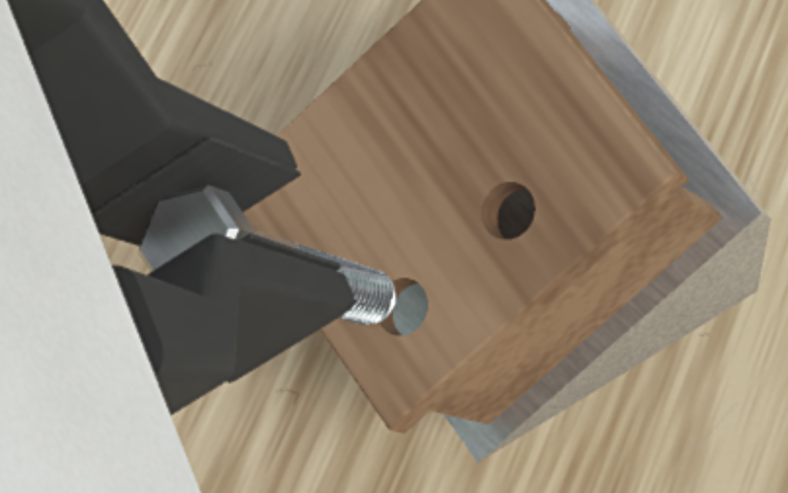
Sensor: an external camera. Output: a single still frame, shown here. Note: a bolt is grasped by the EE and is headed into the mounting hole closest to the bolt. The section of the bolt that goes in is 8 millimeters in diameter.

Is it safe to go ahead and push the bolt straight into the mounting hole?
Yes. It's lined up and straight, so guide it straight in.
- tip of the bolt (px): (371, 298)
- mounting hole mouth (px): (402, 306)
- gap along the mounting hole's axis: 0.93 cm
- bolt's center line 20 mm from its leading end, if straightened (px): (302, 276)
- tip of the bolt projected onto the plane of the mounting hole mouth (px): (401, 307)
